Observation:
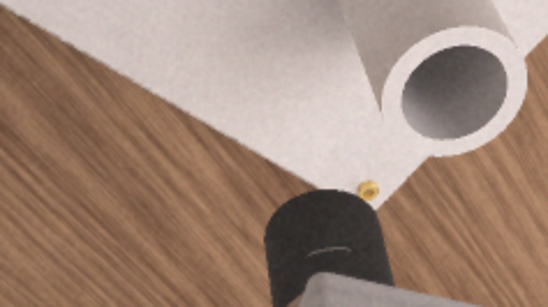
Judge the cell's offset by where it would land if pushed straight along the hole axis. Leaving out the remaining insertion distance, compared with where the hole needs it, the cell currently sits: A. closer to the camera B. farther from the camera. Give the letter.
A
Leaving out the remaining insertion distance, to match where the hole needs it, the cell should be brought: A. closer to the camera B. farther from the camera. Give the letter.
B
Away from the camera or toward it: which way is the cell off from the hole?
toward
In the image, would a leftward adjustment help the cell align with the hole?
No
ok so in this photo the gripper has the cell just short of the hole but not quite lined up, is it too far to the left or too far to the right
too far to the left
